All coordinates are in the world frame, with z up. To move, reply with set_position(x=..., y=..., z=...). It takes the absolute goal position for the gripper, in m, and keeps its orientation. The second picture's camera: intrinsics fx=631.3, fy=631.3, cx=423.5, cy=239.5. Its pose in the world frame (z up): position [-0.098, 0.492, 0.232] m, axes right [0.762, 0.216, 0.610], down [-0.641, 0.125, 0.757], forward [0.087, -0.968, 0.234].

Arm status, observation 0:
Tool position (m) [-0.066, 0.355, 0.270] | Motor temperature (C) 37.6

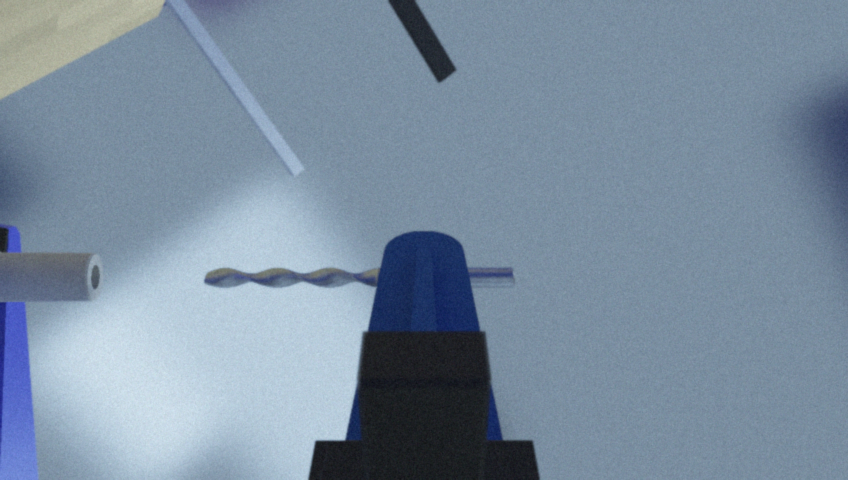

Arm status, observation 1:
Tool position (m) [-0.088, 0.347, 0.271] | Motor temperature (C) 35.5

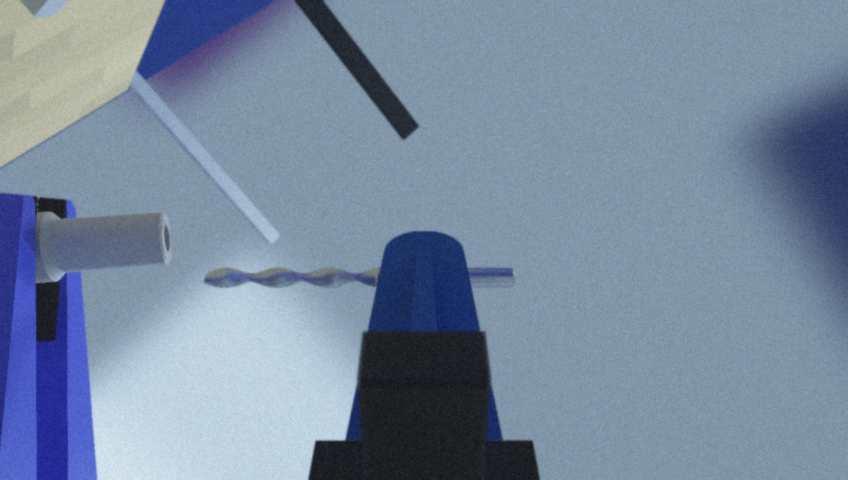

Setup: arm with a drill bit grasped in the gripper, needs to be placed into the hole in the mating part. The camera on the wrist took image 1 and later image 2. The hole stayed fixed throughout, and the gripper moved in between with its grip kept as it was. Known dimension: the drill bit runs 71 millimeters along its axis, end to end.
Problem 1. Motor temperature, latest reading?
35.5 C
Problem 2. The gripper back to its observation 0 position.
set_position(x=-0.066, y=0.355, z=0.270)
